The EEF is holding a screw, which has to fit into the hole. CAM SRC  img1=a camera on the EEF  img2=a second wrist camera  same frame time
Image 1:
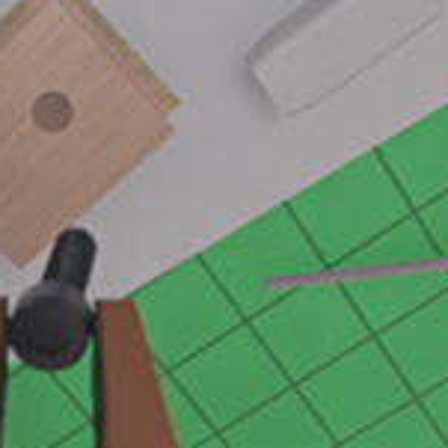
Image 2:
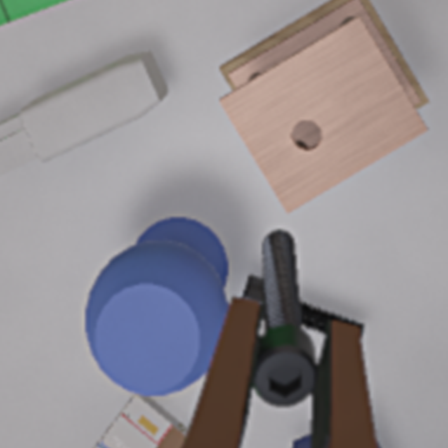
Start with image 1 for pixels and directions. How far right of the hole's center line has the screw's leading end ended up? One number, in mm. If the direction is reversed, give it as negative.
3.6
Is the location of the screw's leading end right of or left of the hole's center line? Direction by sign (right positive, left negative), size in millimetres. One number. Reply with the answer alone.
3.6
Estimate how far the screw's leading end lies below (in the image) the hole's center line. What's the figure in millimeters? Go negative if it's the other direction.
3.7
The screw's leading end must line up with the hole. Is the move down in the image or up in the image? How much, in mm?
3.7 mm up
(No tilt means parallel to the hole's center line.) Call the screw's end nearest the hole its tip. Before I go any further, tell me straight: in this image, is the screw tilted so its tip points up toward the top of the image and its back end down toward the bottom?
No
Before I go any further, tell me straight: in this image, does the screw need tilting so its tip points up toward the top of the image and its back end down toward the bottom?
Yes
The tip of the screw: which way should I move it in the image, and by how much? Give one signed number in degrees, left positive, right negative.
6.1°
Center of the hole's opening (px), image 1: [52, 111]
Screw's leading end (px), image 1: [75, 246]
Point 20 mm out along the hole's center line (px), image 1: [51, 142]
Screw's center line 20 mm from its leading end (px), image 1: [59, 298]
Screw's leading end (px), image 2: [278, 244]
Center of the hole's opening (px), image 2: [306, 135]
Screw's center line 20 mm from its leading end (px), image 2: [282, 322]
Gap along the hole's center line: 57.9 mm
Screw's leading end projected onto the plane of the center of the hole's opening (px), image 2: [295, 117]
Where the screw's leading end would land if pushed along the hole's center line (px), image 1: [72, 132]
